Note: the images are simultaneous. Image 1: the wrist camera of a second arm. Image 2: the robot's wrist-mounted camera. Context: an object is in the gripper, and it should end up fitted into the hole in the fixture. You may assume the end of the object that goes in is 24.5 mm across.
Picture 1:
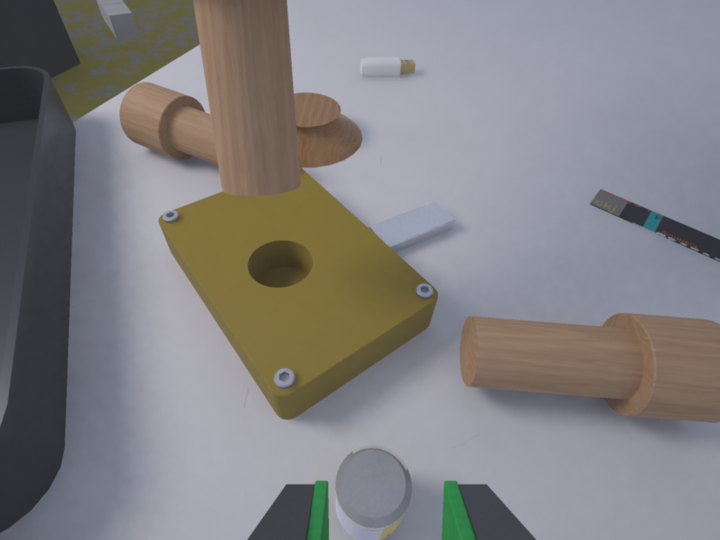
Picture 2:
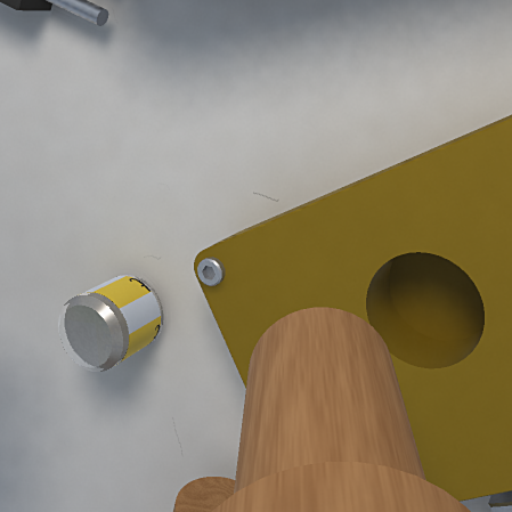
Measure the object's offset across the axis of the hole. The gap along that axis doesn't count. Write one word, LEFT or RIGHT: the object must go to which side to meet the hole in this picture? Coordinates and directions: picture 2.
RIGHT

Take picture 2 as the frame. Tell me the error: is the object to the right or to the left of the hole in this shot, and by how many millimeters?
To the left, 6.3 millimeters

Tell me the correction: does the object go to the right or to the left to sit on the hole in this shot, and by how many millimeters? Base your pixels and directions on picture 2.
To the right, 6.3 millimeters

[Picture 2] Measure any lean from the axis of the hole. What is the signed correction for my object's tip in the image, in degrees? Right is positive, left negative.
24°

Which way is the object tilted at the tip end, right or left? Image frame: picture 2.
Left

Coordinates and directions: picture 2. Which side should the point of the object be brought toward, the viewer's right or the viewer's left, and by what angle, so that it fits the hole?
The viewer's right, 24°

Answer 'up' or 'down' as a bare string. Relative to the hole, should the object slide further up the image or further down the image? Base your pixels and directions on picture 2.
down

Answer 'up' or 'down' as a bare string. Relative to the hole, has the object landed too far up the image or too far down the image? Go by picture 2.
up
